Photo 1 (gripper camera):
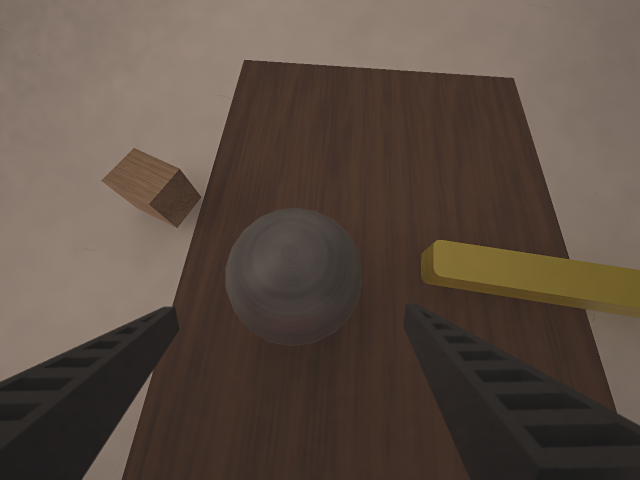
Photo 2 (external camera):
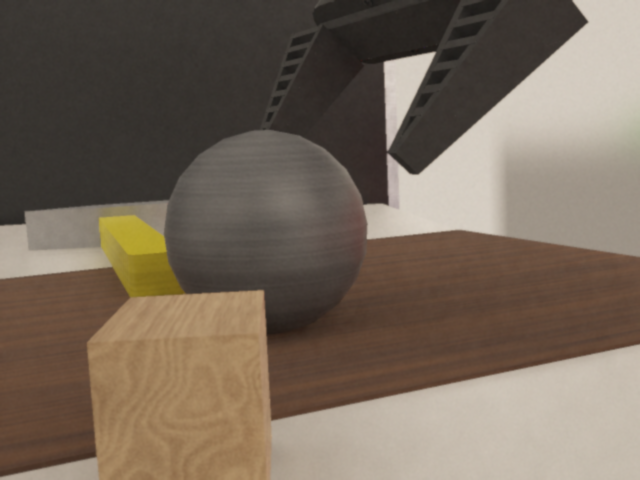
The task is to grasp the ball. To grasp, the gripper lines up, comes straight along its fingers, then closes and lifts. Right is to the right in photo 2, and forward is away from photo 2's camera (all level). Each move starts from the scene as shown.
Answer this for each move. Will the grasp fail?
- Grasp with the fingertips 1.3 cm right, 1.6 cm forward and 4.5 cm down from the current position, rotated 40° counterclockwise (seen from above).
Yes
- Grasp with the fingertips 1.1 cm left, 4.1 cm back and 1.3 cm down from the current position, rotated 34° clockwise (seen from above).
Yes
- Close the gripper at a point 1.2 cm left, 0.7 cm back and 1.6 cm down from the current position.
No
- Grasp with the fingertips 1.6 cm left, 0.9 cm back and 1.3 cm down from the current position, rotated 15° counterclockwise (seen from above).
No
